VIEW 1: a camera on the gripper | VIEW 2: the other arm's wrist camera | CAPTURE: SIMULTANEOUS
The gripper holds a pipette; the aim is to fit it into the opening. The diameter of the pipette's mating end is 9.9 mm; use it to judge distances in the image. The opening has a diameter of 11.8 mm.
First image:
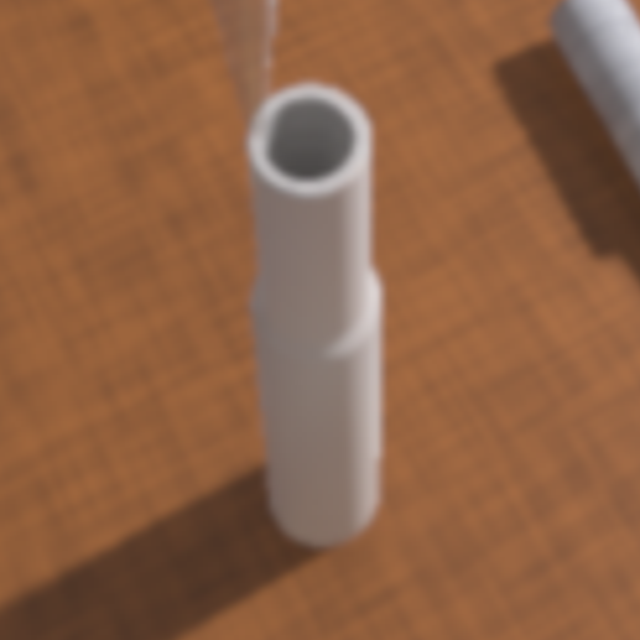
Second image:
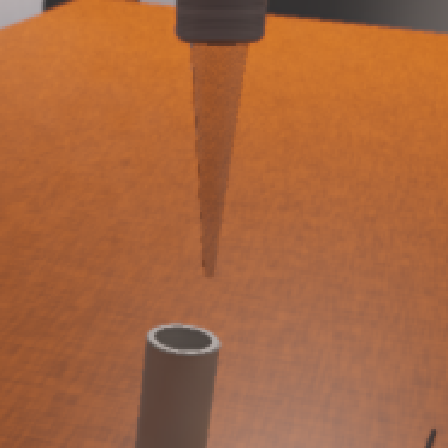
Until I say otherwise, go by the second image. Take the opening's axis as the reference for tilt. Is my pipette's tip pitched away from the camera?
No.
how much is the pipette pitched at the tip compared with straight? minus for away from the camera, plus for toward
+3°
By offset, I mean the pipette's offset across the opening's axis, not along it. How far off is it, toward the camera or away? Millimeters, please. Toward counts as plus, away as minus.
+9.6 mm
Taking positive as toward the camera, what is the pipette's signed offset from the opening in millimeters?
+9.6 mm
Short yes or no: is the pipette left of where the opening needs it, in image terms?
No
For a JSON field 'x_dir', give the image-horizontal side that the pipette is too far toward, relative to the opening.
right
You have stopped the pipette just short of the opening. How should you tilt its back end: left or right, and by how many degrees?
Right, 4°
